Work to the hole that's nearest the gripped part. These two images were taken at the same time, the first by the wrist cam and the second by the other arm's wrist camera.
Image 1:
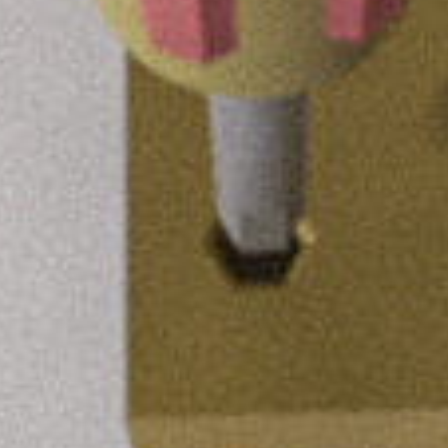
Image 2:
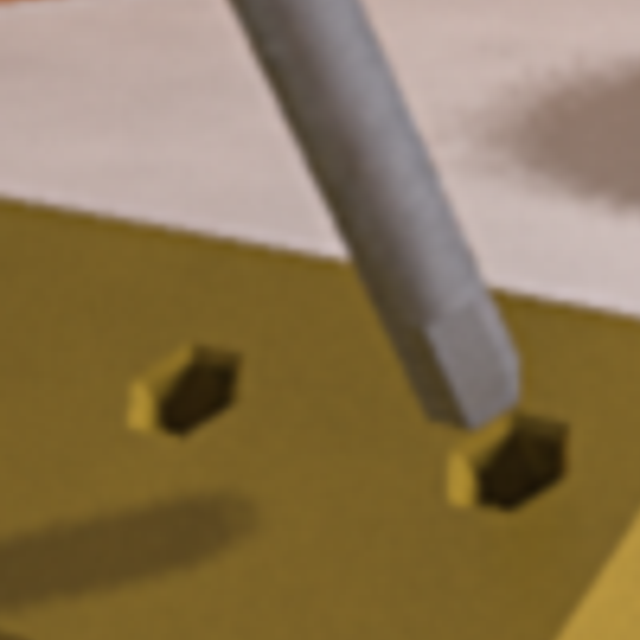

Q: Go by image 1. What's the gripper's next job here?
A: It's lined up and straight, so push it straight in.
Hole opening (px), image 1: (259, 240)
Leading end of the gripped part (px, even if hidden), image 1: (261, 215)
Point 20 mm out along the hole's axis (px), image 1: (256, 155)
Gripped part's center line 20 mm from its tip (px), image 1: (259, 124)
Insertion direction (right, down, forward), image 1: [0.00, 0.53, 0.85]
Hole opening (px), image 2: (509, 462)
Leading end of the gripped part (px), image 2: (475, 396)
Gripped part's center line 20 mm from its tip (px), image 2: (373, 171)
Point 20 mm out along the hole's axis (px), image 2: (410, 245)
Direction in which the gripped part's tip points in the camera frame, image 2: [0.28, 0.60, 0.75]
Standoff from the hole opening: 6.3 mm
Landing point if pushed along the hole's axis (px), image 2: (505, 462)
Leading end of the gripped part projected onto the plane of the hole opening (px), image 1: (262, 240)
